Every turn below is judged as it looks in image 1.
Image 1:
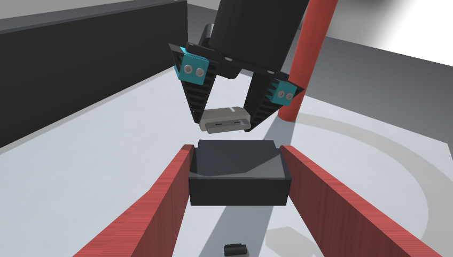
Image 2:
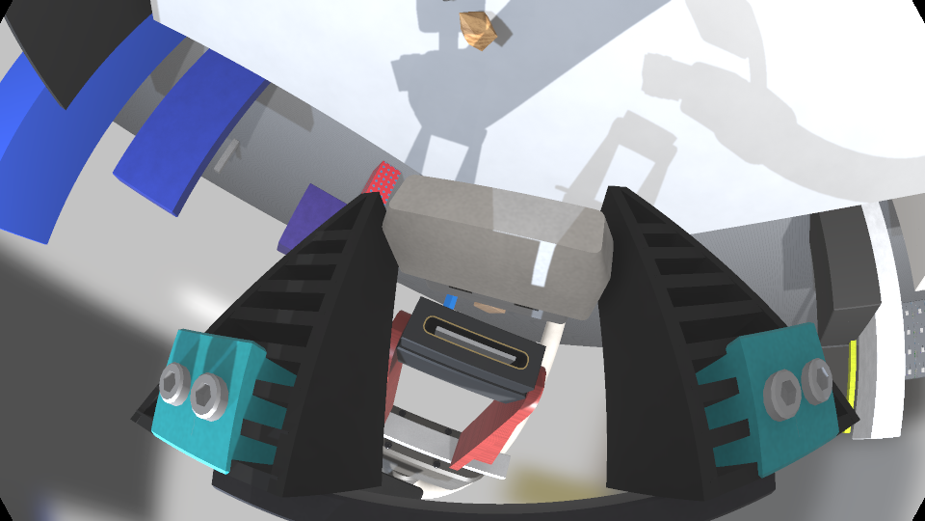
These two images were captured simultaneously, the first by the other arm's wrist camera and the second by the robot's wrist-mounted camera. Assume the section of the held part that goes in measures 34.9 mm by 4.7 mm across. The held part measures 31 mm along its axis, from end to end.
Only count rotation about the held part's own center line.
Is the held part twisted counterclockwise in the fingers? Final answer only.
yes
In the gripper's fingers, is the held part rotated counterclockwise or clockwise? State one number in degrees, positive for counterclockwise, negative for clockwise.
18
